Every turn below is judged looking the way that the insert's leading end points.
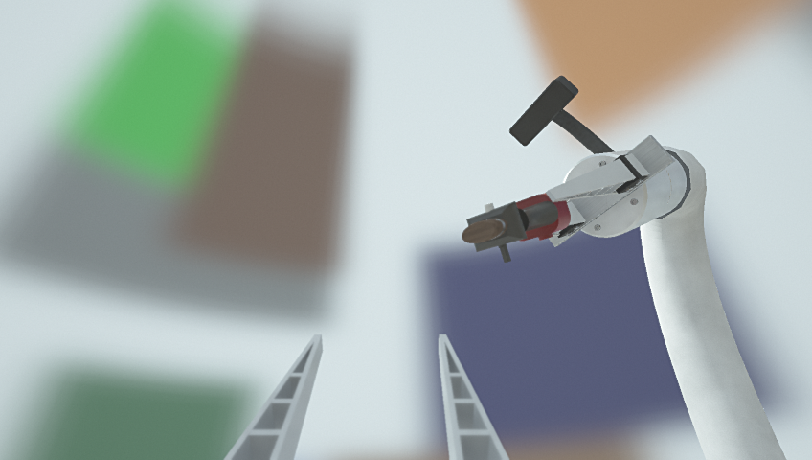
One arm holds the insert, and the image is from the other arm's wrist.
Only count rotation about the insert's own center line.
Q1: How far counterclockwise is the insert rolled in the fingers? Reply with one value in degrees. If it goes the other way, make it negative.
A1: 20
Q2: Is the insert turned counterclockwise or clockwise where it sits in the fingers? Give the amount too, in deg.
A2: counterclockwise, 20°
